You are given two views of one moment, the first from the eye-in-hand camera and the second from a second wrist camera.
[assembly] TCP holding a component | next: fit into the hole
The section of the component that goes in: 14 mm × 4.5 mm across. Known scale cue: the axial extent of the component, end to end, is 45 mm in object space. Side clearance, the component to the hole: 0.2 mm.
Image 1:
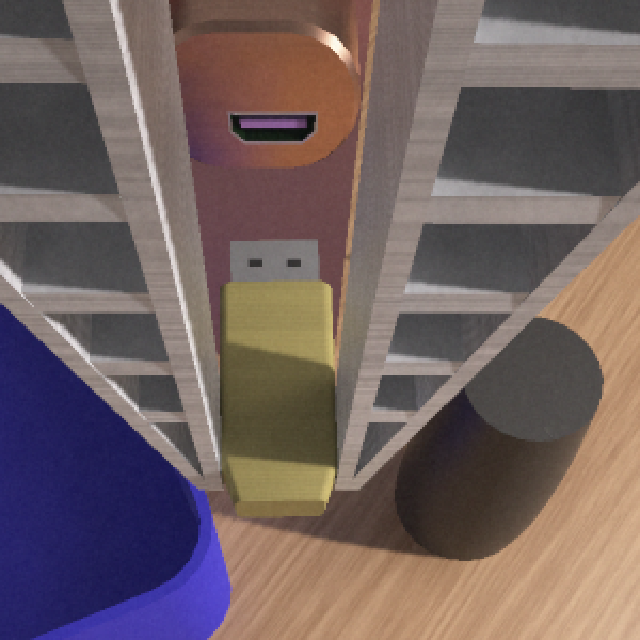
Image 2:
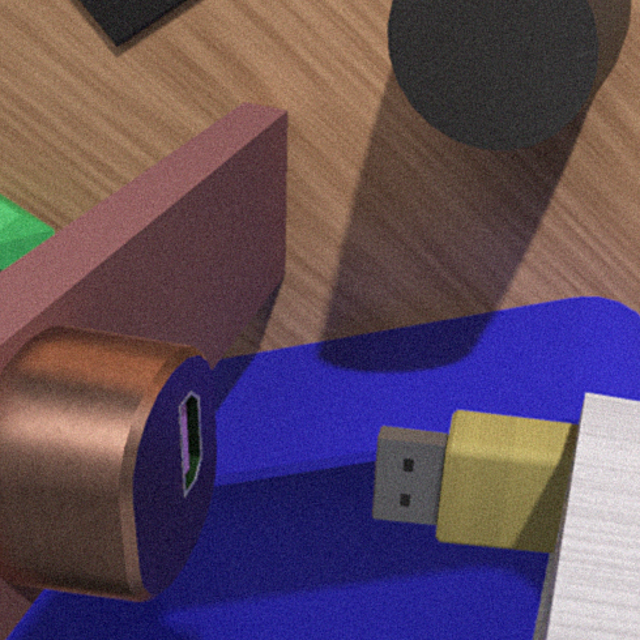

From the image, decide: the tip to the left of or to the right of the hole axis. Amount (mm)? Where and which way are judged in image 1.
0.0 mm
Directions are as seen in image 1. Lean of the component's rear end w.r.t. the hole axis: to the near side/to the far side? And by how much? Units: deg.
far side, 3 deg
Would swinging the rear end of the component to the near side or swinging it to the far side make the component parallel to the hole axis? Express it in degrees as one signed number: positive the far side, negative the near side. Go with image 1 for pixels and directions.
-3
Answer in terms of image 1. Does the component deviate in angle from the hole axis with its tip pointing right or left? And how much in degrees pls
left, 1 deg
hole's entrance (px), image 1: [273, 127]
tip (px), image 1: [274, 249]
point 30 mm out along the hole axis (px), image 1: [274, 277]
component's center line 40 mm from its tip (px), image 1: [279, 480]
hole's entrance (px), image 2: [191, 440]
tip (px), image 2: [377, 468]
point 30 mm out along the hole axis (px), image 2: [417, 475]
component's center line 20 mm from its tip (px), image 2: [524, 484]
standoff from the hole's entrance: 24.5 mm
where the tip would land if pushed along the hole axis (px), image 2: [191, 439]
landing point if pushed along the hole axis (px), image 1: [273, 128]
